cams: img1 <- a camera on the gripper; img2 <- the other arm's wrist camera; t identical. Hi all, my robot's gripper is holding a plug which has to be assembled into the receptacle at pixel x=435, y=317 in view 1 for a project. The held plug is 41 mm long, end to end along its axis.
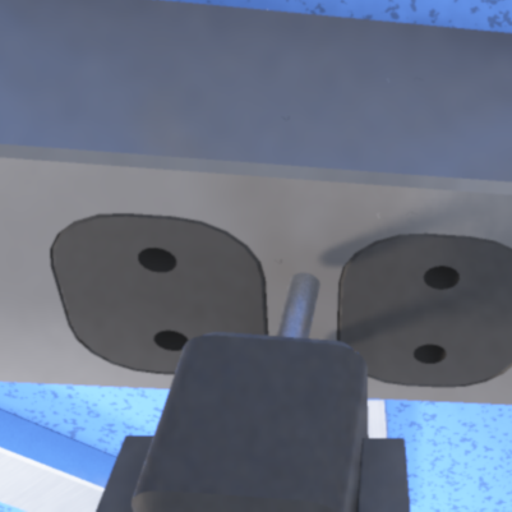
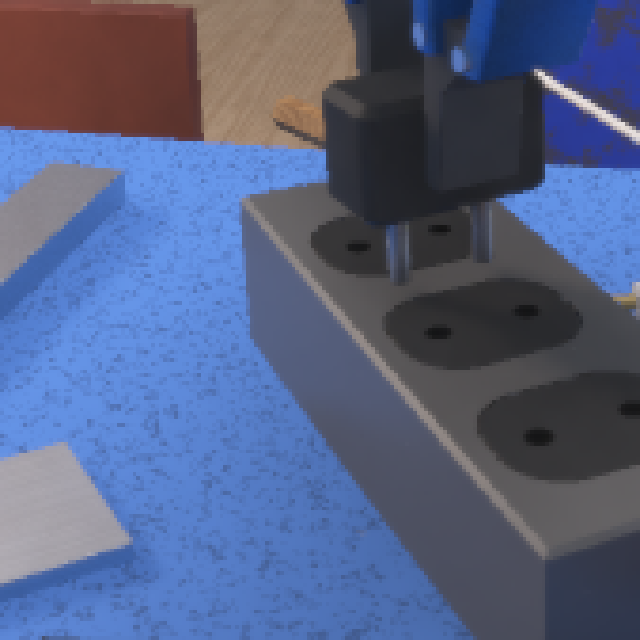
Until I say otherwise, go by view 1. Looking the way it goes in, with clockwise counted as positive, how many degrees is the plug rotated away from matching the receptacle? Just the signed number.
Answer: -3

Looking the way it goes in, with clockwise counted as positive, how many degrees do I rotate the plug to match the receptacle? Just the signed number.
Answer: +3

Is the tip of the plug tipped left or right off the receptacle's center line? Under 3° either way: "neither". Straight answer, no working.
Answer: right

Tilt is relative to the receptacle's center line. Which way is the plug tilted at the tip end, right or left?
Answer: Right
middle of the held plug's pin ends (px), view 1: (309, 321)
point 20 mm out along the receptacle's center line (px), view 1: (434, 431)
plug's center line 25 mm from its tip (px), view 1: (276, 472)
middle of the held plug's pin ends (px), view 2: (442, 270)
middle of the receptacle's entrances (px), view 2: (483, 321)
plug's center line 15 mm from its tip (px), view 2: (438, 201)
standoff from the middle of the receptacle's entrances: 2 mm
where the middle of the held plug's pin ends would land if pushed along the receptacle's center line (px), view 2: (442, 280)
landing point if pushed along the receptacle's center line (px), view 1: (311, 309)
